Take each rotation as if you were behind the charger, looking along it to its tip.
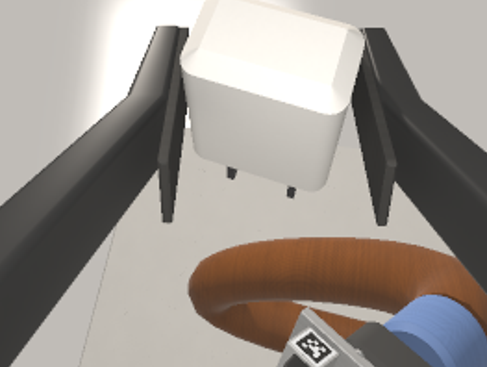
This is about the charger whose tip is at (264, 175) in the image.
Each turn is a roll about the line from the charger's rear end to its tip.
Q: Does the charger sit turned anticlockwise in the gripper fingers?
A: No

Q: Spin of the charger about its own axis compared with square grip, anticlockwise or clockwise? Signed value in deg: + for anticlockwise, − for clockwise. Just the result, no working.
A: -18

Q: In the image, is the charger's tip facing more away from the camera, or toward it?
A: Away
